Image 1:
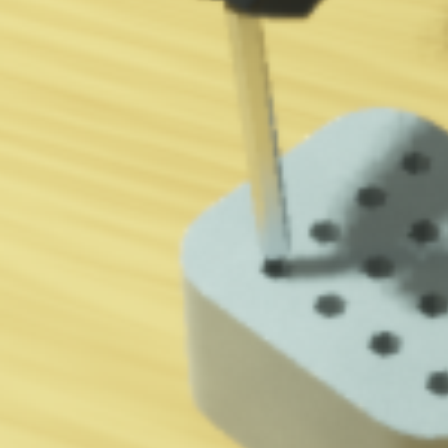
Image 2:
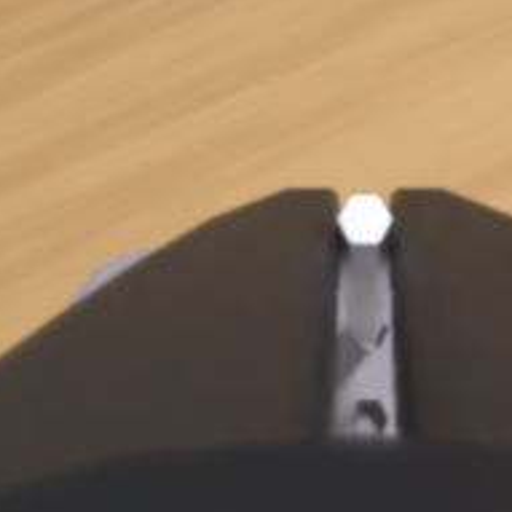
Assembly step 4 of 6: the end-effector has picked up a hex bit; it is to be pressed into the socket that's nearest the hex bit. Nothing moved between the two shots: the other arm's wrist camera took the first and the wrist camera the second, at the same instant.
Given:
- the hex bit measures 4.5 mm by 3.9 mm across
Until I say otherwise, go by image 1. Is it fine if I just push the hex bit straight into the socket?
Not yet. Tilt the hex bit's rear end 5° right and 8° to the near side, pivoting on its tip. Then slide it straight in.
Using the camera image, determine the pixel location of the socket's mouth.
(276, 267)
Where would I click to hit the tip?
(276, 251)
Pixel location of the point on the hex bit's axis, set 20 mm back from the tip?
(259, 132)
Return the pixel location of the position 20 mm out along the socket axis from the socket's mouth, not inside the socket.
(273, 163)
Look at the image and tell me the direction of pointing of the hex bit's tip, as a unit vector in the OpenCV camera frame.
[0.12, 0.90, 0.42]
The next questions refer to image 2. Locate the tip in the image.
(364, 324)
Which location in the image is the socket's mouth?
(368, 330)
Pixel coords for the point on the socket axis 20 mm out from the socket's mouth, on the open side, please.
(338, 295)
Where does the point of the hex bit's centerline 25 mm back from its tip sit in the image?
(364, 288)
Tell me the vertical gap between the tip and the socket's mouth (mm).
3
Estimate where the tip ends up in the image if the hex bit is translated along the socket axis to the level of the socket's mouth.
(369, 330)
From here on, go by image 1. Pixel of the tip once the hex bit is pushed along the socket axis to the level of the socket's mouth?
(276, 267)
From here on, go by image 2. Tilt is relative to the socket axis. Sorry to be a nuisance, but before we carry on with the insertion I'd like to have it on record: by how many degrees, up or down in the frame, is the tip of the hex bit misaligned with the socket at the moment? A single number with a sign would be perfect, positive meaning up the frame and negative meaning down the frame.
+2°
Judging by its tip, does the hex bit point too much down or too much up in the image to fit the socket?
up
